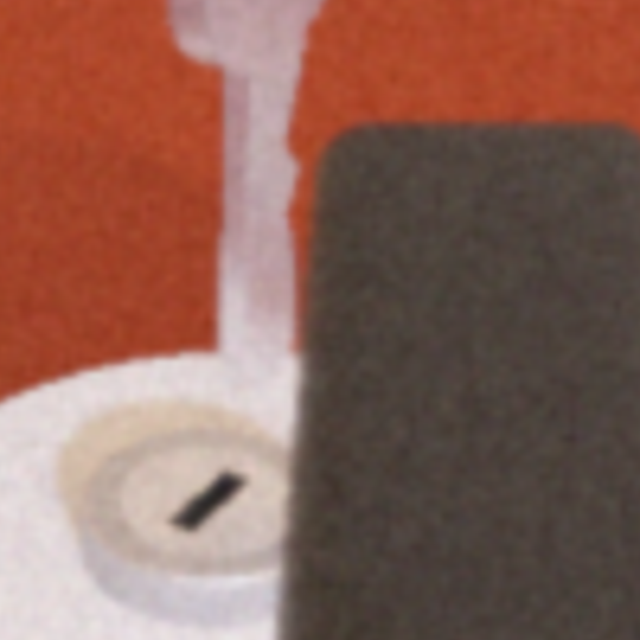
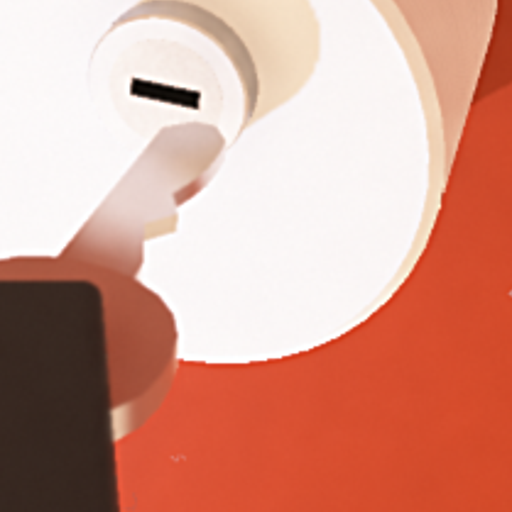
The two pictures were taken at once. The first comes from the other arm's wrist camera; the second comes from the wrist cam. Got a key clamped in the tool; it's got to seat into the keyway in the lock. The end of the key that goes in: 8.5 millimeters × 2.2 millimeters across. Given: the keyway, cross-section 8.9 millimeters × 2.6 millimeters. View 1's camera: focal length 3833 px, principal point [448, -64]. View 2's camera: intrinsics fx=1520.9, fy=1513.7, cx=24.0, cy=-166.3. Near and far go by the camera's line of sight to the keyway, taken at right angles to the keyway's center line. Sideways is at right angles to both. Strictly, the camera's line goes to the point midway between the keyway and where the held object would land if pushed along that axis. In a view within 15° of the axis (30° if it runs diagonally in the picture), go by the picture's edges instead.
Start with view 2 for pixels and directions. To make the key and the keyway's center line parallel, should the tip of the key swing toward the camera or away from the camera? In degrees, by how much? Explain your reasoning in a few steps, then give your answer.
Tip at [205, 131]
30 mm back along its center line: [106, 262]
If it were straight, that would be at [118, 273]
The difference has a component of 2.5 px toward the camera
At about 7.98 px/mm, that's 2.5 / 7.98 = 0.3 mm
Its rear end leans asin(0.3 / 30) = 1° that way, so its tip points away from the camera
Answer: Toward, 1 deg

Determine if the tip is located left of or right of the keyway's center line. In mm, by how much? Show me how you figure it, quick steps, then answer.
Tip at [205, 131], keyway at [165, 93]
Gap along the axis ≈ 7.1 mm
Pushed straight in, it lands at [222, 104]
Its miss has a component of 53.9 px right
Scale that way ≈ 8.39 px/mm
Offset = 53.9 / 8.39 = 6.4 mm
Answer: Right, 6.4 mm

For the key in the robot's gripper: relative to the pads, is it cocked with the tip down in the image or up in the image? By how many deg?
Down, 2 deg

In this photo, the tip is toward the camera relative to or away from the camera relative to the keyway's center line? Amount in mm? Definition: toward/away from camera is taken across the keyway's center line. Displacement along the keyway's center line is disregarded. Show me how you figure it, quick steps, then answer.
View 2: tip at [205, 131], keyway at [165, 93]
View 1: tip at [258, 387], keyway at [208, 501]
Let g be the gap along the axis, d the offset away from view 2's camera, and s the offset to the right in view 2
s ≈ 6.4 mm
In view 2 it looks 0.9 mm out along the axis: 0.54 g + 0.84 d - 0.03 s = 0.9
In view 1 it looks 9.5 mm out along the axis: 0.79 g - 0.5 d + 0.34 s = 9.5
Solving: g = 7.2 mm, d = -3.3 mm
Answer: Toward, 3.3 mm

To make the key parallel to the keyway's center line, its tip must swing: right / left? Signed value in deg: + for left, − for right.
3

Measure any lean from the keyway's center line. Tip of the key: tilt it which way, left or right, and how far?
3° to the left
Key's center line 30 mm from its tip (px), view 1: [264, 80]
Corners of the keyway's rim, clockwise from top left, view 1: [165, 523], [224, 468], [251, 480], [192, 535]
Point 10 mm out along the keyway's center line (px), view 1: [215, 402]
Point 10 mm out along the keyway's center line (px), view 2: [138, 131]
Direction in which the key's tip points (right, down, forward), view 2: [0.43, -0.26, 0.87]
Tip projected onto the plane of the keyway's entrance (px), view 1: [253, 457]
